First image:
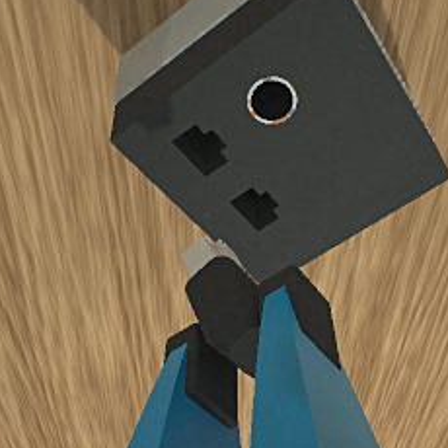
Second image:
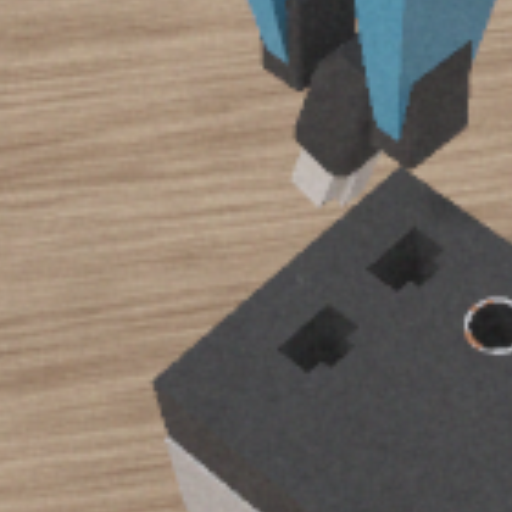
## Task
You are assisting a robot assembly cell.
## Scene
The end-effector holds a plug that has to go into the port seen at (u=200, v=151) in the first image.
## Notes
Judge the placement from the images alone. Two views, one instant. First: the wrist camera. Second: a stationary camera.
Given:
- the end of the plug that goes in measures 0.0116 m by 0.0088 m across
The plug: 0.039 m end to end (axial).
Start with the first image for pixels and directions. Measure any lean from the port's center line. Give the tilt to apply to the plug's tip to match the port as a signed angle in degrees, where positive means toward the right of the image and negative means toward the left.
+12°

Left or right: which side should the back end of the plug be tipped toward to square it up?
Left

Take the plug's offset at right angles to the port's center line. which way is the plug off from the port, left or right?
right

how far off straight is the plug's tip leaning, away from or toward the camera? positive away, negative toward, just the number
+14°

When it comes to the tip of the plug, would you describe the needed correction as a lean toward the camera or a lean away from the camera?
Toward

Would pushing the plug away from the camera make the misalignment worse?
Yes

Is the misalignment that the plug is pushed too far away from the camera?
Yes
